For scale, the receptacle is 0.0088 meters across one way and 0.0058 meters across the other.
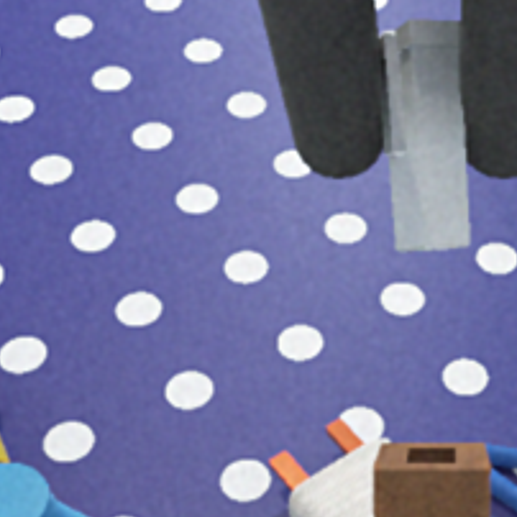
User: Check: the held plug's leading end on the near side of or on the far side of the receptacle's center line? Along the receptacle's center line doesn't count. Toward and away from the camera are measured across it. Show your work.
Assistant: Tip at x=432, y=249, receptacle at x=432, y=455
Gap along the axis ≈ 22.6 mm
Pushed straight in, it lands at x=432, y=463
Its miss has a component of 8.9 px to the near side
Scale that way ≈ 1.79 px/mm
Offset = 8.9 / 1.79 = 5.0 mm
Final answer: Near side
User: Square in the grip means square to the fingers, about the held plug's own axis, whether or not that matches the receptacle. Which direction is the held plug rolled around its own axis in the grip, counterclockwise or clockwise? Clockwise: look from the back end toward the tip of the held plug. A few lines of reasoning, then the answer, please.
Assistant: Across its tip, its midline runs from x=409, y=250 to x=454, y=248
Square in the fingers, that would run from x=408, y=251 to x=456, y=247
So it's rolled about 23° counterclockwise
Final answer: Counterclockwise
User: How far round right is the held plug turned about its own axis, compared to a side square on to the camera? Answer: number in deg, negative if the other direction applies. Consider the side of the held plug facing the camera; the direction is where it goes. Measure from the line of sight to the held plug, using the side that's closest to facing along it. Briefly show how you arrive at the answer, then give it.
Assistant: Across its tip, its midline runs from x=409, y=250 to x=454, y=248
Square to the camera, that would run from x=408, y=251 to x=456, y=247
So it's rolled about 23° right
Final answer: +23
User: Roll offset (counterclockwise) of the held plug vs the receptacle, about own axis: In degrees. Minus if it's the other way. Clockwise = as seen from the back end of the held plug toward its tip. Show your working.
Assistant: Across its tip, its midline runs from x=409, y=250 to x=454, y=248
Matched to the receptacle, that would run from x=408, y=251 to x=456, y=247
So it's rolled about 23° counterclockwise
Final answer: +23
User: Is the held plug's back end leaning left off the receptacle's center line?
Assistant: Yes
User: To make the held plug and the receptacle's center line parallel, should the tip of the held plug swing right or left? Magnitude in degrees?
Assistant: Left, 4°
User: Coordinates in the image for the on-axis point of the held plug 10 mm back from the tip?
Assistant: x=425, y=143
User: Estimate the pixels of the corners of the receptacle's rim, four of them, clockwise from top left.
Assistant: x=408, y=447, x=456, y=447, x=457, y=462, x=406, y=462
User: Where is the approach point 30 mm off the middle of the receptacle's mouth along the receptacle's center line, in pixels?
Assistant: x=430, y=176
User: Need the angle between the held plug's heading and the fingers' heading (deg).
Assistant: 60°
